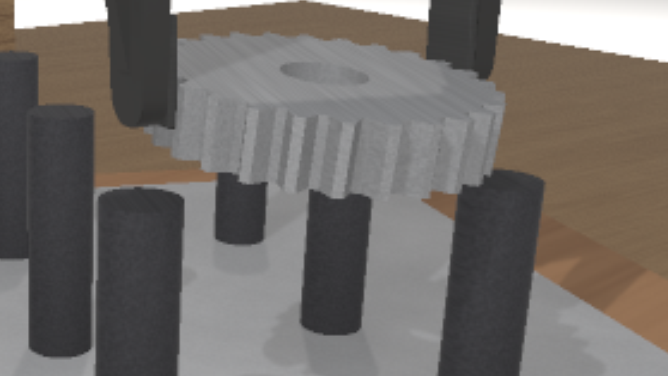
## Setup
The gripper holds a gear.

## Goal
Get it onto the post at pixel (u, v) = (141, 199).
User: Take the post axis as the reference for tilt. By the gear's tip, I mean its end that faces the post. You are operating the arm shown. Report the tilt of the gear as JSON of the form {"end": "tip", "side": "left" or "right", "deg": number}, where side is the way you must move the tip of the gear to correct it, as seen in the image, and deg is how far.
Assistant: {"end": "tip", "side": "right", "deg": 4}

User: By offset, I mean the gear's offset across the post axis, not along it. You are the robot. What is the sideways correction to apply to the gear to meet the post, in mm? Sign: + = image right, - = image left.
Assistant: -24.7 mm

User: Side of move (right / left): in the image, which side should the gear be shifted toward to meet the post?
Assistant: Left

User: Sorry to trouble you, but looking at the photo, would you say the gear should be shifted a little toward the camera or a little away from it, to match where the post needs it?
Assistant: toward

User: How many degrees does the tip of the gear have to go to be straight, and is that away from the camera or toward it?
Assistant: 3°, toward the camera

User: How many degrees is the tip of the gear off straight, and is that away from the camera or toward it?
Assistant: 3°, away from the camera
